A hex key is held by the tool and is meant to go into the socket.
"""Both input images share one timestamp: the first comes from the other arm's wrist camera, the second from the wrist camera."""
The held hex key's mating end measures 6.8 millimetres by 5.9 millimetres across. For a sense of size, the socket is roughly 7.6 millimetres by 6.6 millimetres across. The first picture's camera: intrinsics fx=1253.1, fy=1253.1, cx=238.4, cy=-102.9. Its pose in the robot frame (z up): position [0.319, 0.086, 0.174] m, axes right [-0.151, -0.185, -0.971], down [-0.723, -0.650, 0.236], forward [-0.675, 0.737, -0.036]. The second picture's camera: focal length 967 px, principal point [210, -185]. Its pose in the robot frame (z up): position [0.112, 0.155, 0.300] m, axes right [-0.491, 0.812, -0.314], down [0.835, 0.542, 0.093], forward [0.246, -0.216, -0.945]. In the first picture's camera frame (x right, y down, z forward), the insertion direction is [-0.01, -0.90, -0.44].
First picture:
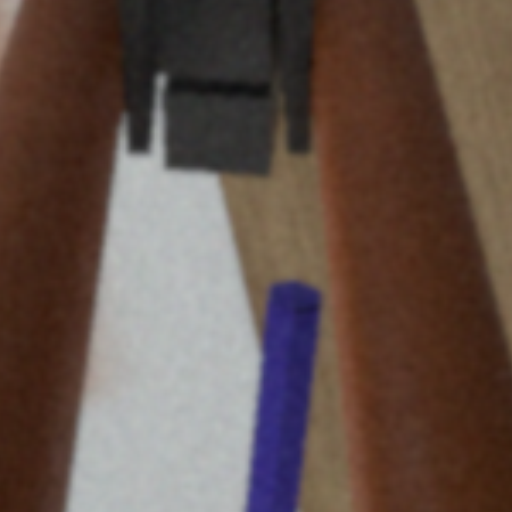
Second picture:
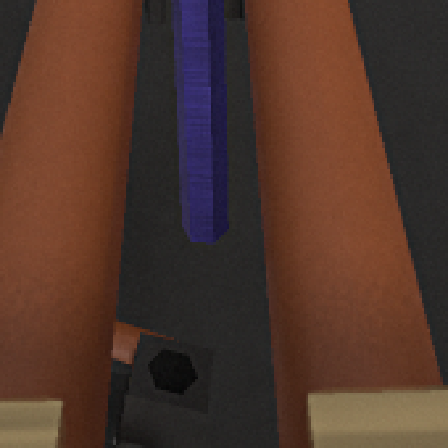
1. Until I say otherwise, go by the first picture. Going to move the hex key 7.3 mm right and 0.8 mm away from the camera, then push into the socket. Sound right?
No. That move goes the wrong way. Tilt the hex key's rear end 6 deg right and 12 deg away from the camera, pivoting on its tip. Shift the hex key 7.3 mm left and 0.8 mm away from the camera. Then guide it straight in.
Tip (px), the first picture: [295, 293]
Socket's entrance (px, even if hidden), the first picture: [224, 138]
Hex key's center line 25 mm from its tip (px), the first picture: [273, 489]
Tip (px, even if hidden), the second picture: [205, 228]
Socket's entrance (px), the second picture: [172, 371]
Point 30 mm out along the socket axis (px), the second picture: [213, 211]
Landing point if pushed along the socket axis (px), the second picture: [179, 329]
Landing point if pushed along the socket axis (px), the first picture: [297, 142]
